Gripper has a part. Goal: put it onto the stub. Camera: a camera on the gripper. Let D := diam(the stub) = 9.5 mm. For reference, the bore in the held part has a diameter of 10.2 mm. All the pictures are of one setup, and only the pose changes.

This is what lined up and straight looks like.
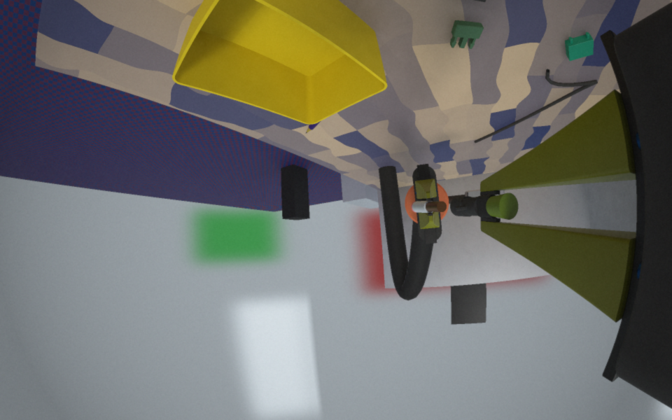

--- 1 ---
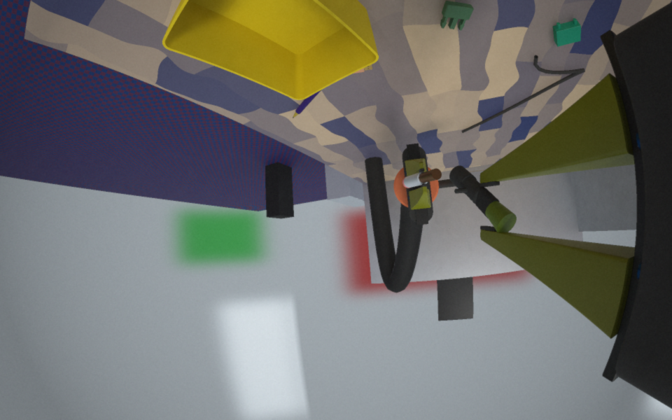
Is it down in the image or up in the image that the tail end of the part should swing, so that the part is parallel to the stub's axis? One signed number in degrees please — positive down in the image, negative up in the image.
-32

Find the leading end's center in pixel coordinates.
(457, 174)

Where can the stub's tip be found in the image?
(436, 174)

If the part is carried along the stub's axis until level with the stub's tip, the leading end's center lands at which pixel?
(439, 178)
